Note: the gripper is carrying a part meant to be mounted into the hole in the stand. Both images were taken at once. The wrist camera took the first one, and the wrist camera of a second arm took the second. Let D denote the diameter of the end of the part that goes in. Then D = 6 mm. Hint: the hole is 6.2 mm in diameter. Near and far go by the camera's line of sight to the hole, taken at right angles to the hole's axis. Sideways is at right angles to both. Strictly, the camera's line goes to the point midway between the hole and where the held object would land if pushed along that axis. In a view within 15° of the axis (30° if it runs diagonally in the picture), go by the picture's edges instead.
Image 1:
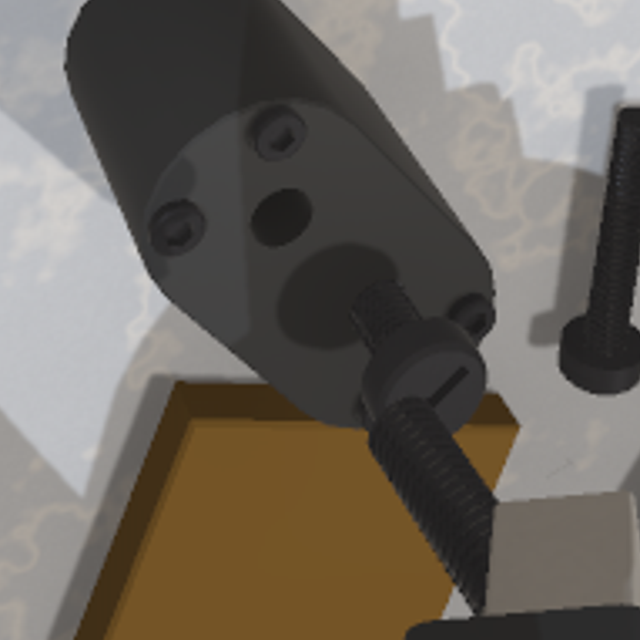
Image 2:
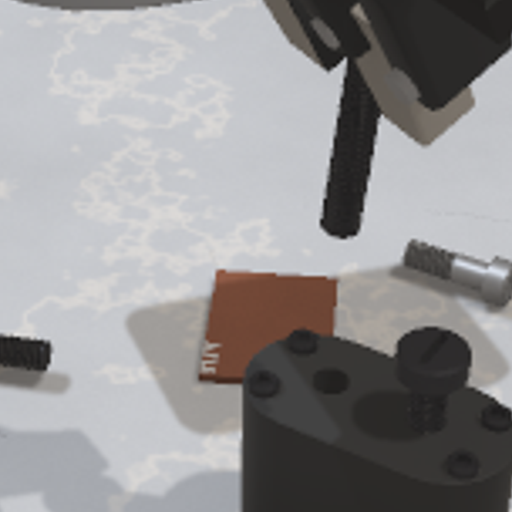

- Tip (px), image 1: [398, 425]
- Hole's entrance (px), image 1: [281, 217]
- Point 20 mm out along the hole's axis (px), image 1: [356, 350]
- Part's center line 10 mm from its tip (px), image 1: [457, 513]
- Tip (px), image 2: [339, 227]
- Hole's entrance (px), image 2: [330, 381]
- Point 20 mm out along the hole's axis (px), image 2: [336, 279]
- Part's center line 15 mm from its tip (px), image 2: [354, 141]
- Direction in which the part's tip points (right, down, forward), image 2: [-0.15, 0.78, 0.61]
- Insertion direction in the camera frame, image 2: [-0.06, 0.79, 0.62]
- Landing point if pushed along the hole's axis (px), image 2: [330, 381]
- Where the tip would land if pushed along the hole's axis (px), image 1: [281, 218]

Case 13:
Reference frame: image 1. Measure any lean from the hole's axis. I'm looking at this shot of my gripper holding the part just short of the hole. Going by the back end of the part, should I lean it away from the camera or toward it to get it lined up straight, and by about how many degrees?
Toward the camera, 3.6°

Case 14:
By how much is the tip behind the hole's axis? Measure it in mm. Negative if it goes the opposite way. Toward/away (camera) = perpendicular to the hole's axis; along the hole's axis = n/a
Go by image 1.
0

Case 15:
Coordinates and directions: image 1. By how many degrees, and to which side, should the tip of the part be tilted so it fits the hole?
3.4° to the right

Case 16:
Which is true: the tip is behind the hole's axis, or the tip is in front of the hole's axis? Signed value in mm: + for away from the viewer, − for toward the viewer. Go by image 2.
0
